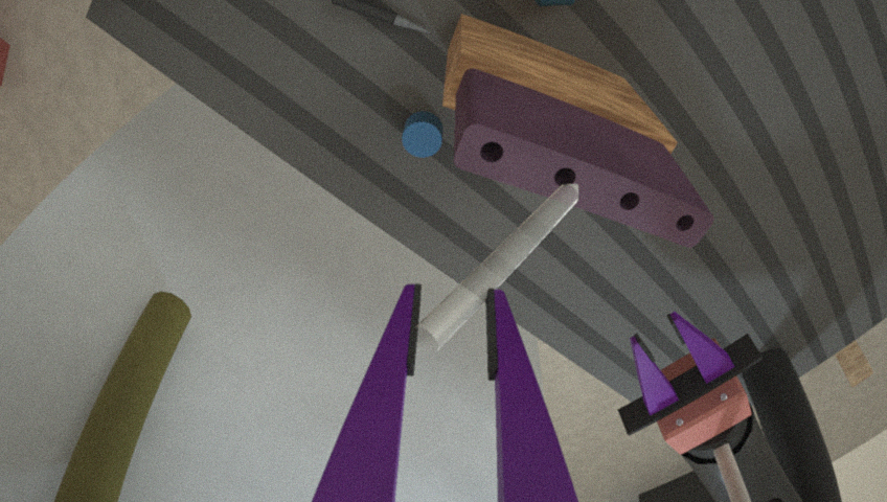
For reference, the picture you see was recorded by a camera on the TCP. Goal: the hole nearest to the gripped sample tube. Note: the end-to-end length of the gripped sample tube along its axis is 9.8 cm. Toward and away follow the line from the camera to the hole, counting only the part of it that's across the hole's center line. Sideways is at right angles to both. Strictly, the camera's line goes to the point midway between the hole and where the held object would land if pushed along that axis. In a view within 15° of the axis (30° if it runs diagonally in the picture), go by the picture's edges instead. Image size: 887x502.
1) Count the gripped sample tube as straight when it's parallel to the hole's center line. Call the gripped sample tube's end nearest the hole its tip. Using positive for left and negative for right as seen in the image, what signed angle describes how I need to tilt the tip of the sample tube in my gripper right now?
32°
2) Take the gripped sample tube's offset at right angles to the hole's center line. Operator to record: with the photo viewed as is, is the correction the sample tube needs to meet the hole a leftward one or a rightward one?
Leftward
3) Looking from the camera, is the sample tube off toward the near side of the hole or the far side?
Near side
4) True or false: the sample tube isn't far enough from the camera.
True
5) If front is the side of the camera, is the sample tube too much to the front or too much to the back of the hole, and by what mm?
Too much to the front, 0.8 mm.
